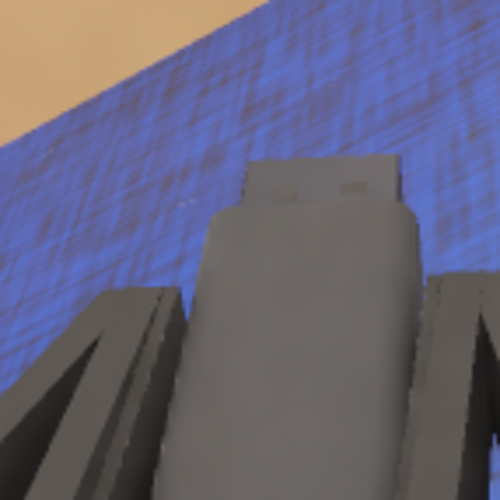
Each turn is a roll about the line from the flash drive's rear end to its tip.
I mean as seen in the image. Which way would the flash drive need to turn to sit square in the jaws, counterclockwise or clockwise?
Counterclockwise

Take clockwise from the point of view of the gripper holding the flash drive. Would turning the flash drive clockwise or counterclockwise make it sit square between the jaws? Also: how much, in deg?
Counterclockwise, 2 degrees
